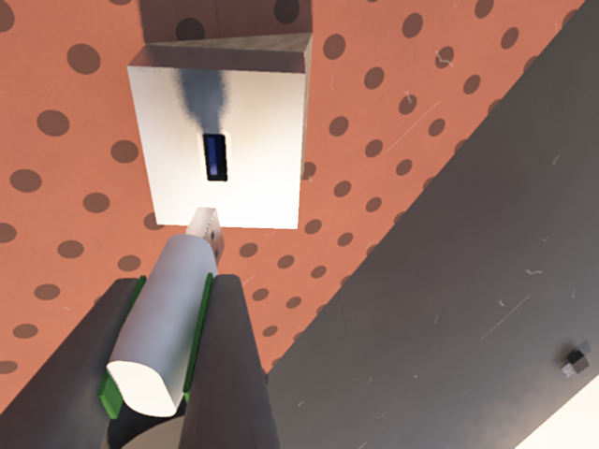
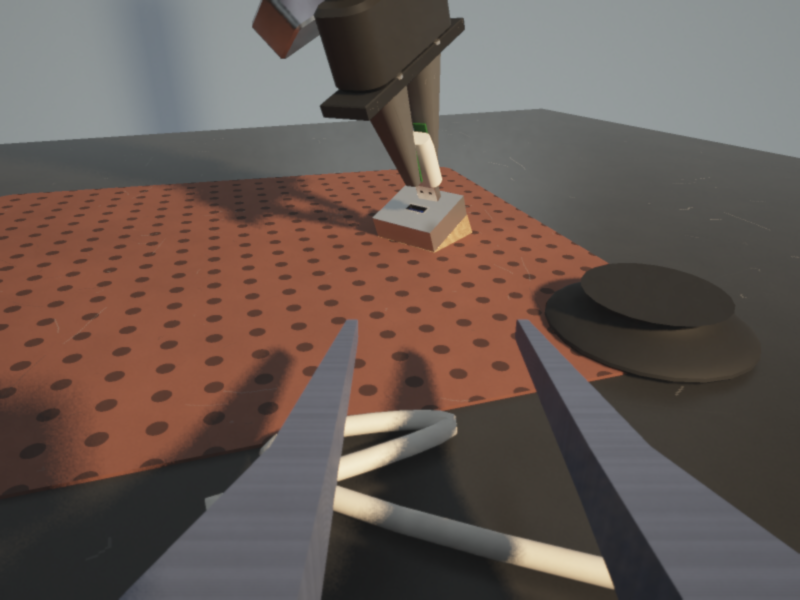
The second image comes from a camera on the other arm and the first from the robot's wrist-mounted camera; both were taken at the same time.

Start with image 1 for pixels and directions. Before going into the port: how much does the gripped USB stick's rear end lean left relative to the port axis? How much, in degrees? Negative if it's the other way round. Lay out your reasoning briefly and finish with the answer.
Tip at (211, 226)
30 mm back along its center line: (164, 338)
If it were straight, that would be at (187, 335)
The difference has a component of 21.6 px left
At about 5.84 px/mm, that's 21.6 / 5.84 = 3.7 mm
Its rear end leans asin(3.7 / 30) = 7° that way, so its tip points right
So: +7
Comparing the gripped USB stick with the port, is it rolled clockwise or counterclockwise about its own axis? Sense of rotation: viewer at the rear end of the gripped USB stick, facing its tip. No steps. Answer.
Counterclockwise
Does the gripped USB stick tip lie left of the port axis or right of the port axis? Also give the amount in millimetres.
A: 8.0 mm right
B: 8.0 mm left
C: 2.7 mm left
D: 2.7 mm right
D
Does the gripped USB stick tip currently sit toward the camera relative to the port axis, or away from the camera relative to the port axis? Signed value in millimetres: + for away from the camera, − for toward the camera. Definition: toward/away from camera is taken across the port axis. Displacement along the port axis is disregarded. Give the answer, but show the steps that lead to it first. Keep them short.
Image 1: tip at (211, 226), port at (215, 158)
Image 2: tip at (429, 197), port at (416, 208)
Let g be the gap along the axis, d the offset away from image 1's camera, and s the offset to the right in image 1
s ≈ 2.7 mm
In image 1 it looks 15.0 mm out along the axis: 0.52 g + 0.85 d - 0.02 s = 15.0
In image 2 it looks 4.1 mm out along the axis: 0.83 g - 0.47 d + 0.31 s = 4.1
Solving: g = 10.4 mm, d = 11.4 mm
So: +11.4
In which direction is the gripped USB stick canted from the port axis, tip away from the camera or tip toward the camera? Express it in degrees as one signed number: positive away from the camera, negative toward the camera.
-5
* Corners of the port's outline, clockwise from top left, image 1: (202, 133), (225, 134), (228, 182), (206, 181)
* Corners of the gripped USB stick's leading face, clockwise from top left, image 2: (422, 192), (441, 196), (437, 202), (418, 198)
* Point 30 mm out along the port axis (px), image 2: (405, 162)
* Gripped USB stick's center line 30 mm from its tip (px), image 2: (417, 153)
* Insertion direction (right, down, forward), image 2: [0.21, 0.69, 0.69]
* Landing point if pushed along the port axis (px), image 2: (433, 212)
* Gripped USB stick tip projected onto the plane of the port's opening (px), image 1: (217, 200)
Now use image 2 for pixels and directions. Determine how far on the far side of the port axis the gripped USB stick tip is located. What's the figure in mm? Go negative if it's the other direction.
-7.9
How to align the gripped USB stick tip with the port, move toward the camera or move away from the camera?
Away
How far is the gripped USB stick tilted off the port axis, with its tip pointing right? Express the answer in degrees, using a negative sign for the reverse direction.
+3
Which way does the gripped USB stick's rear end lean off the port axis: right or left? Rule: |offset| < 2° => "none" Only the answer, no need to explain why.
Left
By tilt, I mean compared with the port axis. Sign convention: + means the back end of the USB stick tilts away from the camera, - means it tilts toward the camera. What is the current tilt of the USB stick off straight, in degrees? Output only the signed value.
-8
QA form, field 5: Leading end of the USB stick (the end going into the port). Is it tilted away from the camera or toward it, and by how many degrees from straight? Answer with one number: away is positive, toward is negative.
8°
